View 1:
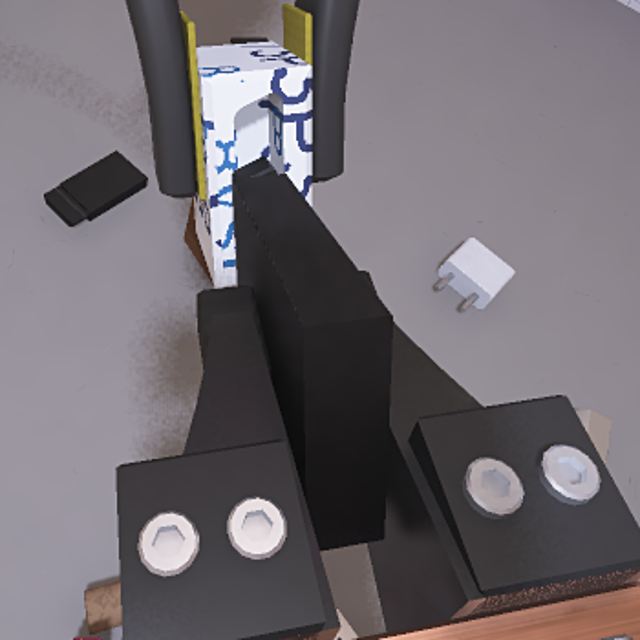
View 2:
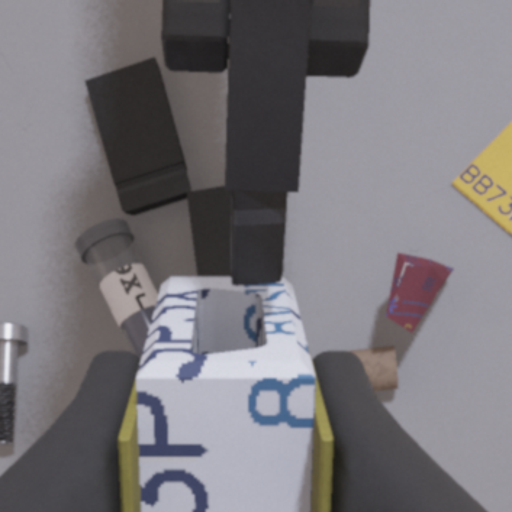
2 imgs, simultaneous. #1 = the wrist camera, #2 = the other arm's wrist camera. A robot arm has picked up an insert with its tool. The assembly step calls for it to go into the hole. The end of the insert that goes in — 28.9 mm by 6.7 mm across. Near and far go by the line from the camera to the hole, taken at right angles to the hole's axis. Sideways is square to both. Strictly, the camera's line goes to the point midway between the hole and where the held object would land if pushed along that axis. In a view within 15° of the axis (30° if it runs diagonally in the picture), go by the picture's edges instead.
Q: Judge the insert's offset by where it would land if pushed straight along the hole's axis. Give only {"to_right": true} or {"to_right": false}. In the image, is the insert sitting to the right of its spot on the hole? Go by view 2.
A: {"to_right": true}

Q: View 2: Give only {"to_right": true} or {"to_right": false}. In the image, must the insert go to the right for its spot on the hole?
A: {"to_right": false}

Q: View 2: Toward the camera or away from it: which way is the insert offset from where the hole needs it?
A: Away

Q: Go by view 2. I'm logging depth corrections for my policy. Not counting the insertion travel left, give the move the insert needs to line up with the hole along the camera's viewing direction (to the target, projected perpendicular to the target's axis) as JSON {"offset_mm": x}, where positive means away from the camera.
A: {"offset_mm": -8.2}

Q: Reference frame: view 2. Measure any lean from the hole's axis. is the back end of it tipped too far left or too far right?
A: right

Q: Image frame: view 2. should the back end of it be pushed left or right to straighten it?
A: left

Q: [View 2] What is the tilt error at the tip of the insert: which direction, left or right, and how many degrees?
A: Left, 2.0°
